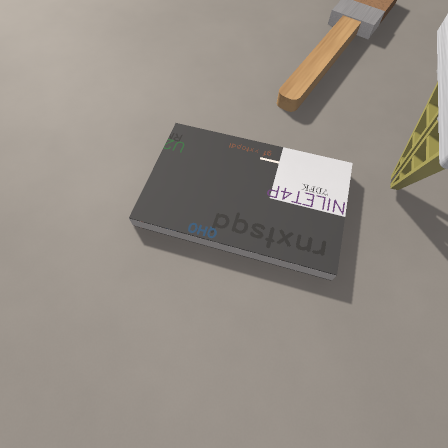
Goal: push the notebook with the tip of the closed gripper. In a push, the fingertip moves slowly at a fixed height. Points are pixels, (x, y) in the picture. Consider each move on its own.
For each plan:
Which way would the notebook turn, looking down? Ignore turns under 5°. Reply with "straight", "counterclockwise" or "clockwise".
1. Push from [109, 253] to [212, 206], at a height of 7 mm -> clockwise
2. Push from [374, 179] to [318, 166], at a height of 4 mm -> counterclockwise
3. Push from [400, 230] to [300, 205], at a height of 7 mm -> straight
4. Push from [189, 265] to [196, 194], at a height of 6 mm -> clockwise
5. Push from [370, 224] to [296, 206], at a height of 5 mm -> straight
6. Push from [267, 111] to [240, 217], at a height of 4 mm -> straight
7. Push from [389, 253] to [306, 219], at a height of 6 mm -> straight
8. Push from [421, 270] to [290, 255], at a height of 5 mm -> clockwise
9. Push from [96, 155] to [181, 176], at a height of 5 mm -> straight
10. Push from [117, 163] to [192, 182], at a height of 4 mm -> straight
